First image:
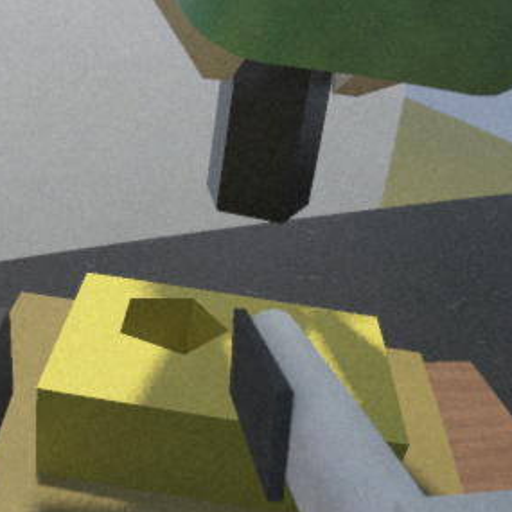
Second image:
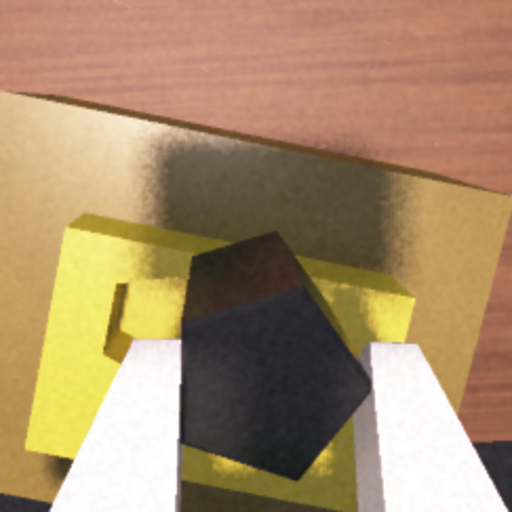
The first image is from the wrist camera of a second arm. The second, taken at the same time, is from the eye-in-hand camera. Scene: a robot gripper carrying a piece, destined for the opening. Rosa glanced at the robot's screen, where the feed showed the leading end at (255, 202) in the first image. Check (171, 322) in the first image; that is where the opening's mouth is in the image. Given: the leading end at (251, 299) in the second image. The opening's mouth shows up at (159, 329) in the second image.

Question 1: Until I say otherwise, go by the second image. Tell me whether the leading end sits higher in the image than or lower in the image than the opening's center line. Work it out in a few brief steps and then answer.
Leading end at (251, 299), opening at (159, 329)
Gap along the axis ≈ 30.3 mm
Pushed straight in, it lands at (246, 269)
Its miss has a component of 60.5 px toward the top of the picture
Scale that way ≈ 3.9 px/mm
Offset = 60.5 / 3.9 = 15.5 mm
Answer: higher
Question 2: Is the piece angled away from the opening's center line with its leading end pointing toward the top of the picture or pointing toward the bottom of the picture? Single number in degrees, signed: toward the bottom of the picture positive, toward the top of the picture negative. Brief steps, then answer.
Leading end at (251, 299)
50 mm back along its center line: (267, 384)
If it were straight, that would be at (267, 384)
The difference has a component of 0.0 px toward the bottom of the picture
At about 6.63 px/mm, that's 0.0 / 6.63 = 0.0 mm
Its back end leans asin(0.0 / 50) = 0° that way
Answer: 0
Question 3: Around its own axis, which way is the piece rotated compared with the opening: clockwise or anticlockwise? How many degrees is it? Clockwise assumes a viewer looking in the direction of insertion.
anticlockwise, 11 degrees
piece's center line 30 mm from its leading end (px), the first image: (271, 97)
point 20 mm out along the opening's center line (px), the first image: (180, 256)
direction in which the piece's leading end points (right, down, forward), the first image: [-0.07, 0.85, 0.52]
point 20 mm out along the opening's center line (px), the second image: (152, 354)
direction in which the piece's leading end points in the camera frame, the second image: [0.00, -0.13, 0.99]
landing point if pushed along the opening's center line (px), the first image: (238, 297)
